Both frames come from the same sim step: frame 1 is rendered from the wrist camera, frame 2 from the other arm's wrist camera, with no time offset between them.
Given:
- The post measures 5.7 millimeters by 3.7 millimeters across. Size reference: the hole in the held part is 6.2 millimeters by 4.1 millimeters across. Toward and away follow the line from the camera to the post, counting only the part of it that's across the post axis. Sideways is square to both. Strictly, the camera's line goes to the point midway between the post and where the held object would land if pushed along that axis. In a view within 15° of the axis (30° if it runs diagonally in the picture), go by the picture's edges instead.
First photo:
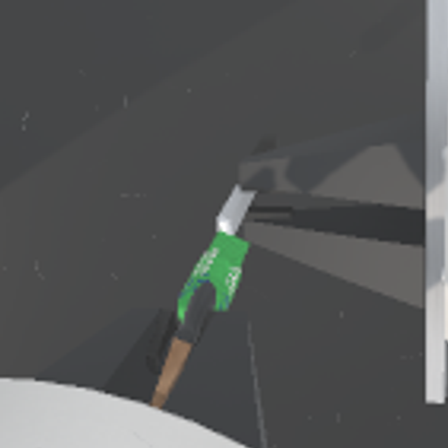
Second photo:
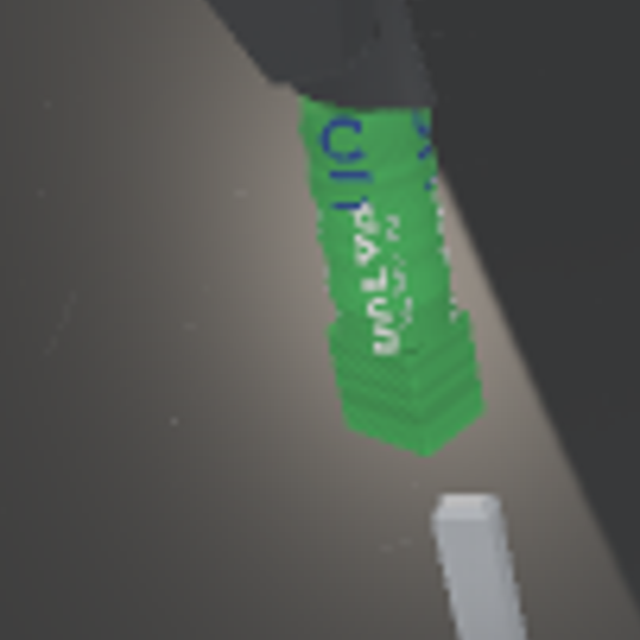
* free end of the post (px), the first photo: (223, 229)
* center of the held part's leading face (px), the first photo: (227, 253)
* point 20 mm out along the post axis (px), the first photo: (206, 261)
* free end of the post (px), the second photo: (463, 500)
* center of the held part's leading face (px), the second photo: (415, 421)
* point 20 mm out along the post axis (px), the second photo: (429, 312)
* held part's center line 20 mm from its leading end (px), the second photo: (378, 215)
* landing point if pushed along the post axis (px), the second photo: (436, 519)
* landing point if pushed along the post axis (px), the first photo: (236, 236)

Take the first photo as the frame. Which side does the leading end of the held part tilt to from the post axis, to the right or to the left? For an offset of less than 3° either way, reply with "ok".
ok

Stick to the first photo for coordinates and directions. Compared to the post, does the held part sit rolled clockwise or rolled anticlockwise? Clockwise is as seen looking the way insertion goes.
clockwise

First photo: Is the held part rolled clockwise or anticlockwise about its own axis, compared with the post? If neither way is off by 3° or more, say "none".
clockwise

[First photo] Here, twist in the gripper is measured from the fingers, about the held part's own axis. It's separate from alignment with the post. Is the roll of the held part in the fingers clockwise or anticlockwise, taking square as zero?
clockwise

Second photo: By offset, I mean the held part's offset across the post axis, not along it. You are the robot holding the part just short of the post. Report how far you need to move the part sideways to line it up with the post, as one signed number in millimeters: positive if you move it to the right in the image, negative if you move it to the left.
+2.9 mm
